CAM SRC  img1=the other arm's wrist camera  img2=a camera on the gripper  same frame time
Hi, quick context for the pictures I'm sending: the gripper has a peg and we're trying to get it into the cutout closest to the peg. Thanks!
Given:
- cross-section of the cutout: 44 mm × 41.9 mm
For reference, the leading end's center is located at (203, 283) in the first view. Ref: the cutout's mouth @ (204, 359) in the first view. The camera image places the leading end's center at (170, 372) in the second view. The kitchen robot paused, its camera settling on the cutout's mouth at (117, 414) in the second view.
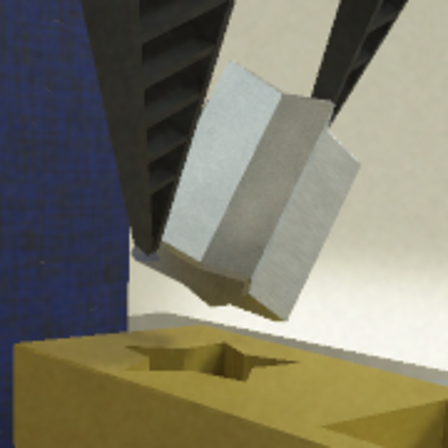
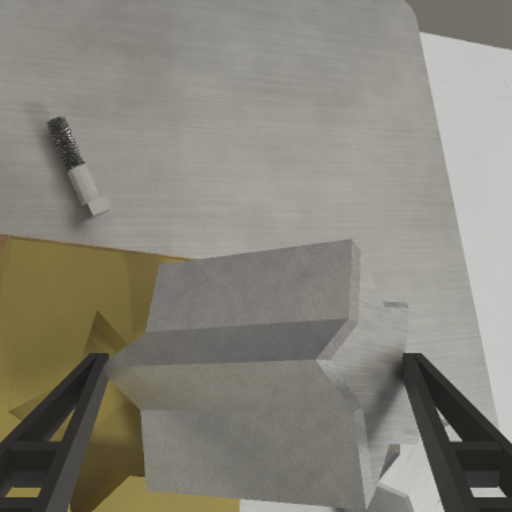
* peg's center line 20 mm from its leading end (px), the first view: (238, 210)
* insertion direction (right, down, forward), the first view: [-0.06, 0.96, 0.29]
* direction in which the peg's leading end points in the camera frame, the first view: [-0.42, 0.90, -0.13]
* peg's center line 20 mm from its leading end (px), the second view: (251, 370)
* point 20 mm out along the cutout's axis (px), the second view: (144, 415)
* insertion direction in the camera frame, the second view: [-0.44, 0.33, 0.84]
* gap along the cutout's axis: 1.63 cm
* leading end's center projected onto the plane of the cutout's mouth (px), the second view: (147, 375)
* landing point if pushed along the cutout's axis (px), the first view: (200, 350)

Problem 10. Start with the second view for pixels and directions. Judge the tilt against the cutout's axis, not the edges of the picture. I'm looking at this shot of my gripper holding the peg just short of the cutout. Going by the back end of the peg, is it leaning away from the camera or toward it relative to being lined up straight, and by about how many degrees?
Away from the camera, 32°

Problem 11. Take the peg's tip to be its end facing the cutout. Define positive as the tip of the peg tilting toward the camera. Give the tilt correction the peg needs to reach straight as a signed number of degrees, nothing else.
-32

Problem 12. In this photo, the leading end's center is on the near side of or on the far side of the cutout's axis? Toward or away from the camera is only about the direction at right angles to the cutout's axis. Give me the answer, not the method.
far side

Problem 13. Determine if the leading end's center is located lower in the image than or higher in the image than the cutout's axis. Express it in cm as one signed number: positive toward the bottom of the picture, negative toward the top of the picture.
-0.78

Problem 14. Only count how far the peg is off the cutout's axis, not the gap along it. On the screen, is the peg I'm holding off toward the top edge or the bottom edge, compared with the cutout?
top

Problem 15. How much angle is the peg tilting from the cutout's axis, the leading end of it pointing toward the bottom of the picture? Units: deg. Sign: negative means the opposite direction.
-2

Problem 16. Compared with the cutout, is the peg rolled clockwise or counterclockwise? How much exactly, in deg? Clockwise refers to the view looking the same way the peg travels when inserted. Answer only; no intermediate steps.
counterclockwise, 2°

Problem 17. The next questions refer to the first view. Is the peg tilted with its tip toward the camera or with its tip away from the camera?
It's tilted 23° with its tip toward the camera.

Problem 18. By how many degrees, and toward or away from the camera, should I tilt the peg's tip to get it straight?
23 degrees, away from the camera.

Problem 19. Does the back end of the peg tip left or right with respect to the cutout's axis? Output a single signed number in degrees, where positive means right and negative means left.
+23

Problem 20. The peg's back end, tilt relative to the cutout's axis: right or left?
right
